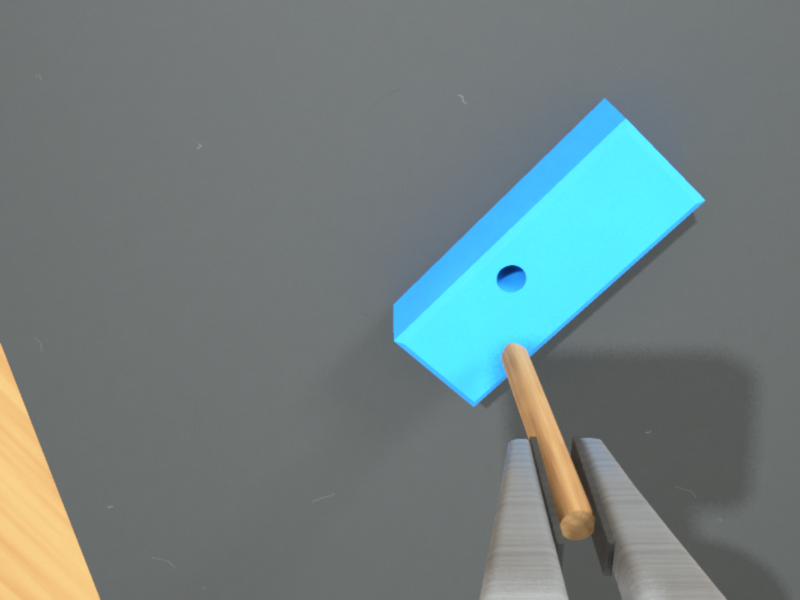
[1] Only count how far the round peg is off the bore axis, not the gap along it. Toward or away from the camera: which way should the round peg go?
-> Toward the camera

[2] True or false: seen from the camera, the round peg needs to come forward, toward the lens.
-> True

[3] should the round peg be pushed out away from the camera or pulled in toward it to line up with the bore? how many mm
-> pulled in toward the camera, 15.2 mm

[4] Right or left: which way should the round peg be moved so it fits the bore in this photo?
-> right

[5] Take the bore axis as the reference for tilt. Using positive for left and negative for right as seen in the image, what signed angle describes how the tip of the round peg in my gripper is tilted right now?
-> 3°

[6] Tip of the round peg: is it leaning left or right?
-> Left.
